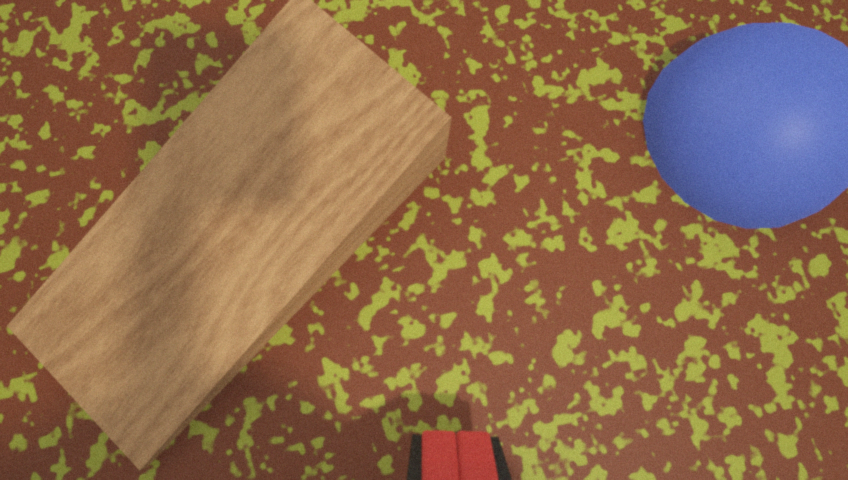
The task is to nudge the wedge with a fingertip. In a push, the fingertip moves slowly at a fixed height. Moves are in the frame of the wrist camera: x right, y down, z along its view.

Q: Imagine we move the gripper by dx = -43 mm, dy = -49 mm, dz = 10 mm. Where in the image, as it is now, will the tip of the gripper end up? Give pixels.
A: (279, 241)

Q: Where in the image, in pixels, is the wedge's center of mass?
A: (270, 190)

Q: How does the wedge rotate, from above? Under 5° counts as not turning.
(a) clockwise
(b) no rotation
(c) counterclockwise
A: a
